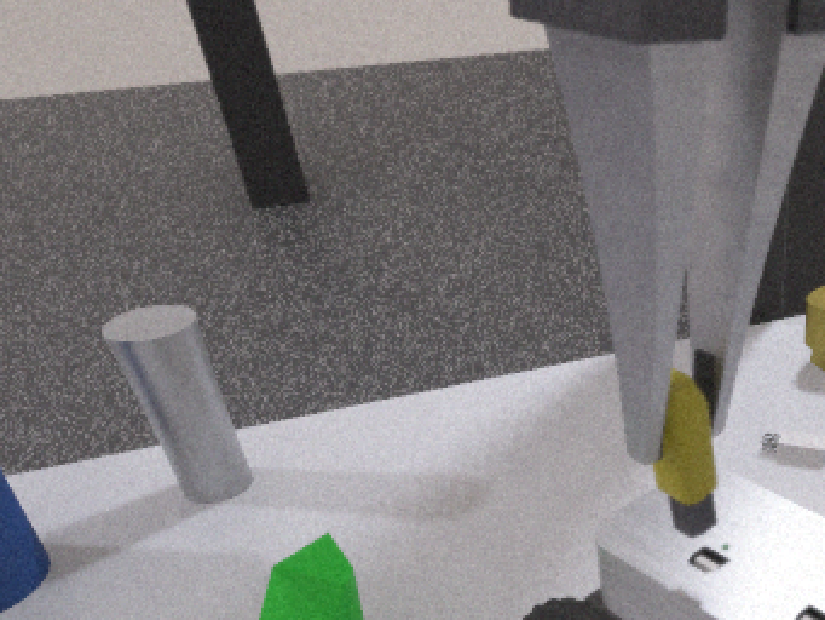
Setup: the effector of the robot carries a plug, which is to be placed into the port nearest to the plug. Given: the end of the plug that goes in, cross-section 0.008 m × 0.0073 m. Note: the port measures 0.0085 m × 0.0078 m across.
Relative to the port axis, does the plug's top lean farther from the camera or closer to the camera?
Closer
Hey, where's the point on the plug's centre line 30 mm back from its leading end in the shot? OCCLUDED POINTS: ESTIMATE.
[676, 418]
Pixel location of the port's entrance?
[707, 560]
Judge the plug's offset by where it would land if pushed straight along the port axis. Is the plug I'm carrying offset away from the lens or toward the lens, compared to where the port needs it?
It's offset toward the lens.
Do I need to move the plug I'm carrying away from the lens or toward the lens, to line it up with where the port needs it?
I need to move it away from the lens.
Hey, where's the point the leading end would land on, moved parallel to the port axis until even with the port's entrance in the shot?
[694, 566]
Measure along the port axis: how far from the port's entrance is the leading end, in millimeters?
12 mm
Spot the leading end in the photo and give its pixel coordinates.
[694, 525]
